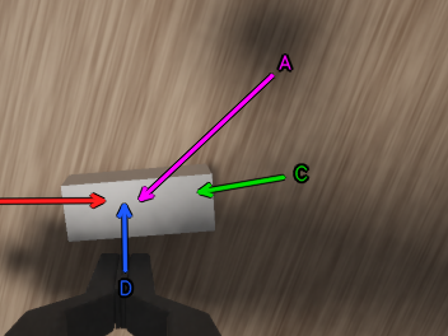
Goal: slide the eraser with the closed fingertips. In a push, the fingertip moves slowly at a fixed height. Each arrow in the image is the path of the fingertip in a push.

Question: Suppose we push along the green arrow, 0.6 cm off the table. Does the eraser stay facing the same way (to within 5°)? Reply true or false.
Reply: true
